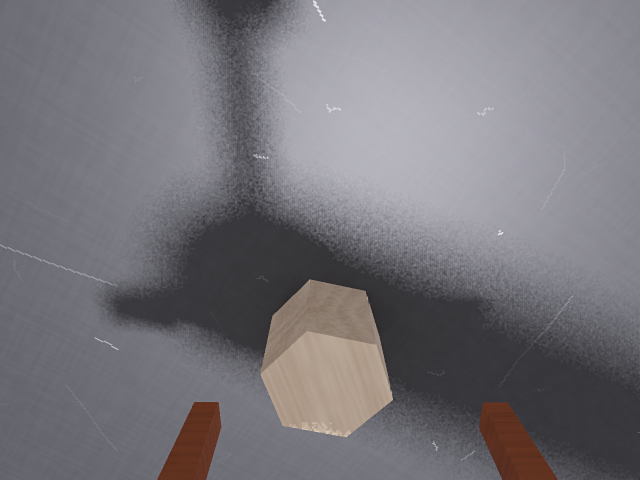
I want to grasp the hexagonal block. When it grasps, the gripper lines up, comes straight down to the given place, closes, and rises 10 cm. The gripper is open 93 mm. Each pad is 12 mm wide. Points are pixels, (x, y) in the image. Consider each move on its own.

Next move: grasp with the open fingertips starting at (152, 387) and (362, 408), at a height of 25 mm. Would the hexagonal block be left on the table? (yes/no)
yes

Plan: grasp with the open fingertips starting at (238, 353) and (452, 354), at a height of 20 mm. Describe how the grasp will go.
It's held firmly, and lifts cleanly.

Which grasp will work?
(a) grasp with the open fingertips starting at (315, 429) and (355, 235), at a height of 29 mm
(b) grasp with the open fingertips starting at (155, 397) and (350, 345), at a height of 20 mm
(a)
